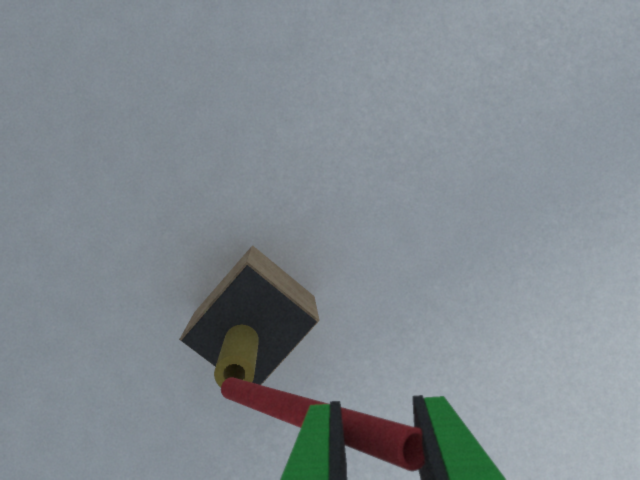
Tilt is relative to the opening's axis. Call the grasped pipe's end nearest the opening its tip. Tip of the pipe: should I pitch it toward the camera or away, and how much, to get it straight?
Toward, 26°
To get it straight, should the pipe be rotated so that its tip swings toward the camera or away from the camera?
Toward the camera
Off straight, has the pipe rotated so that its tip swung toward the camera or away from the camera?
Away from the camera
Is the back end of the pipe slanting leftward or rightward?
It slants rightward.
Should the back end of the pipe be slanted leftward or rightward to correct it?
It should be slanted leftward.
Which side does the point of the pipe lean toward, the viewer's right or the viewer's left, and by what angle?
The viewer's left, 21°
